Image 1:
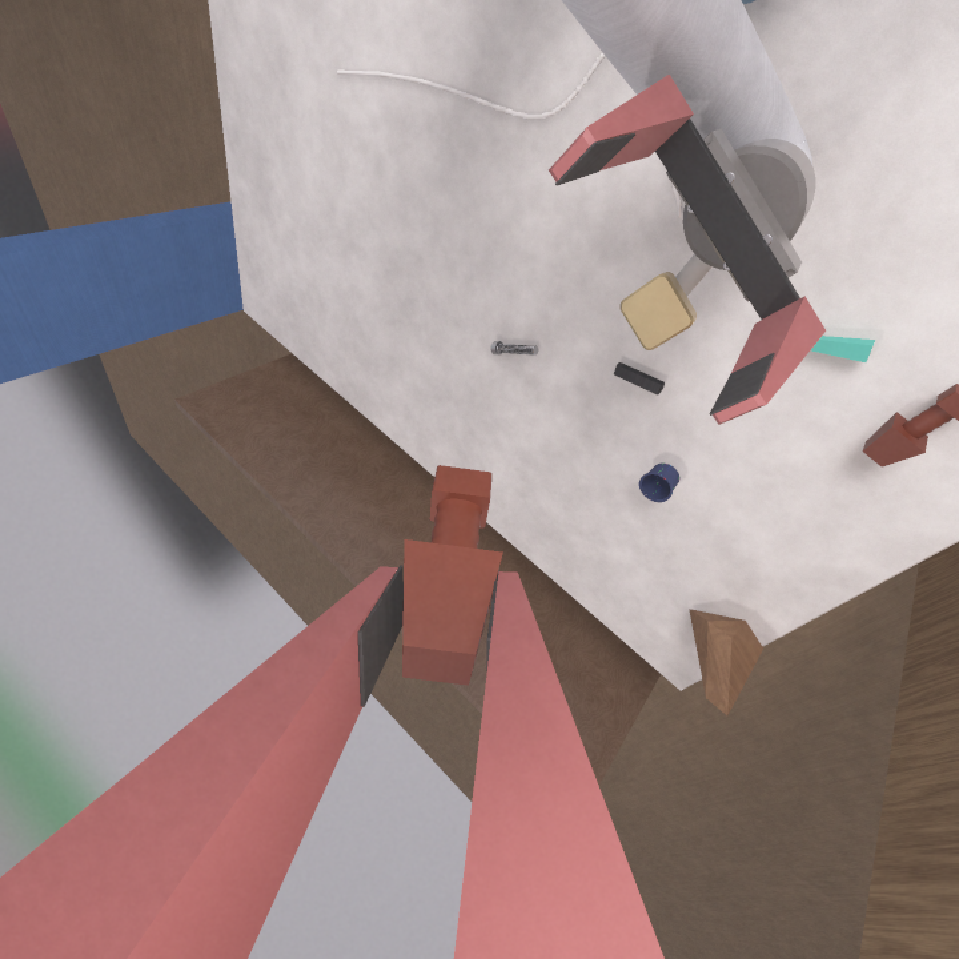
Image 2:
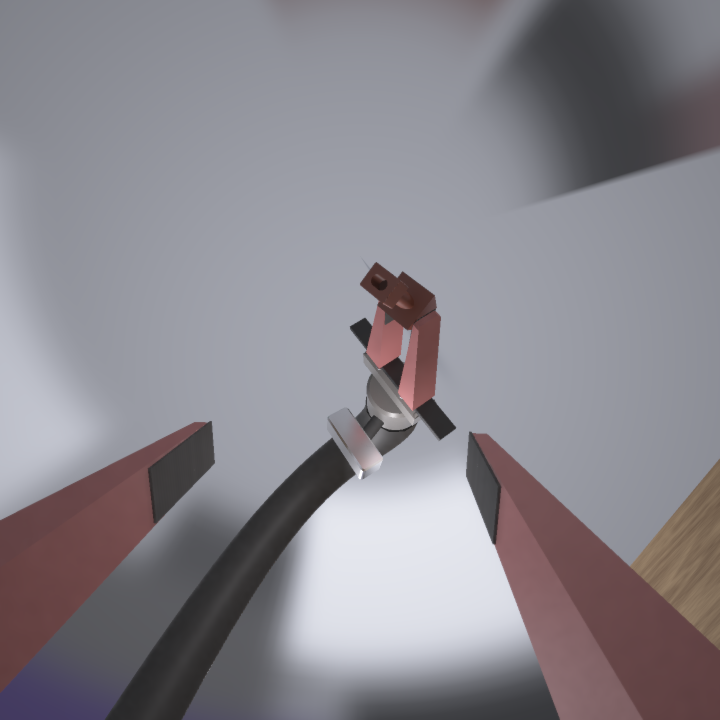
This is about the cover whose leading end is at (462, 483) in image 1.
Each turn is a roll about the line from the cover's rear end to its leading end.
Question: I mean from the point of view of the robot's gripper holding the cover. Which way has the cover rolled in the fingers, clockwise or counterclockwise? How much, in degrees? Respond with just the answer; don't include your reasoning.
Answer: 8 degrees clockwise
